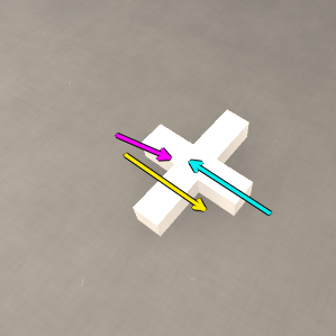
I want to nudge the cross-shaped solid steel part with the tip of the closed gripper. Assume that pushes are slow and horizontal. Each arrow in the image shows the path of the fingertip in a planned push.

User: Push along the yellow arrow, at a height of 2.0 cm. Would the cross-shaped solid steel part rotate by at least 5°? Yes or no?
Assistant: Yes
